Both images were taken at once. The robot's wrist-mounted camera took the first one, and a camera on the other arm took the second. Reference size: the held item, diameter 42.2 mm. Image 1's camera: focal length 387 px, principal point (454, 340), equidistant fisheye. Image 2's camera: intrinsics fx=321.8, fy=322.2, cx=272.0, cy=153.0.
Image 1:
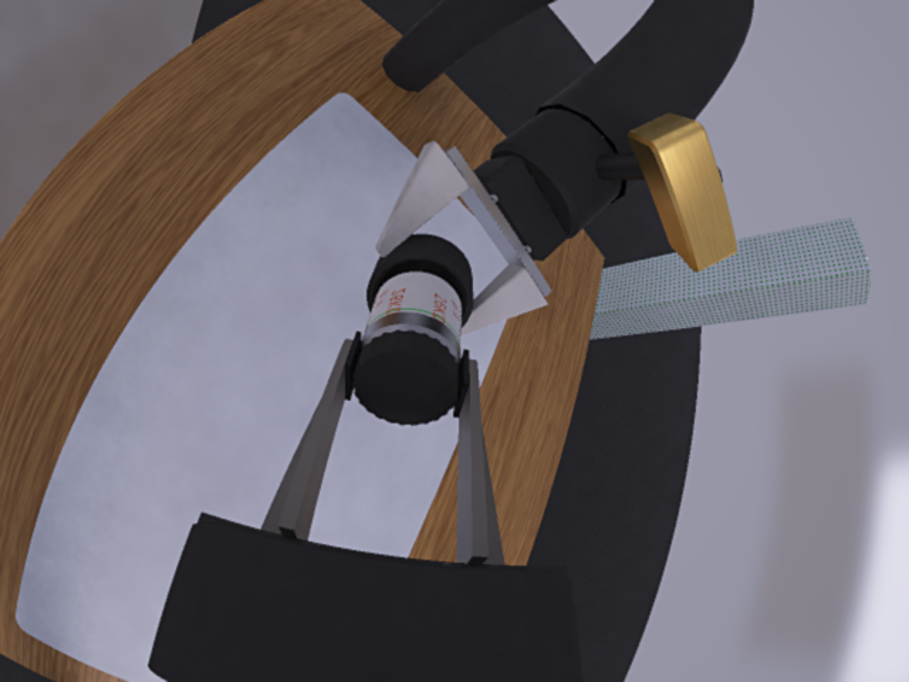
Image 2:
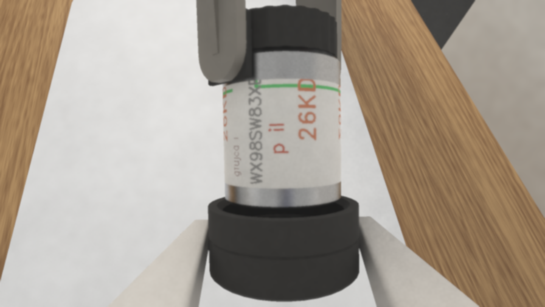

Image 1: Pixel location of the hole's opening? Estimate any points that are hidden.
(419, 301)

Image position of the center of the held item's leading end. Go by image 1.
(419, 302)

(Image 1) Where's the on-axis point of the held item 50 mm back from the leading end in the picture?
(407, 369)

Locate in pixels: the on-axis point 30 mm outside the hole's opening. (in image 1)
(413, 337)

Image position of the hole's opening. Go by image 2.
(282, 202)

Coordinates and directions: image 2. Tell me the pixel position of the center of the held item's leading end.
(282, 200)

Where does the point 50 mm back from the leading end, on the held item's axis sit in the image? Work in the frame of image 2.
(280, 62)

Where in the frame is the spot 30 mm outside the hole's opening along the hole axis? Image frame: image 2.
(281, 120)

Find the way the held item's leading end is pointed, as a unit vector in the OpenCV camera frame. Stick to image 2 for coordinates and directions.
[0.02, 1.00, 0.04]

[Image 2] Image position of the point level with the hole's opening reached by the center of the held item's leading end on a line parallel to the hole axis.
(282, 202)

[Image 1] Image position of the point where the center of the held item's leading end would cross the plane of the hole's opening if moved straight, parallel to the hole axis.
(419, 301)

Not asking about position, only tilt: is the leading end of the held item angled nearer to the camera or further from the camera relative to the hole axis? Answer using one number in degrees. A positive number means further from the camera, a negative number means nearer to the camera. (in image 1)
0
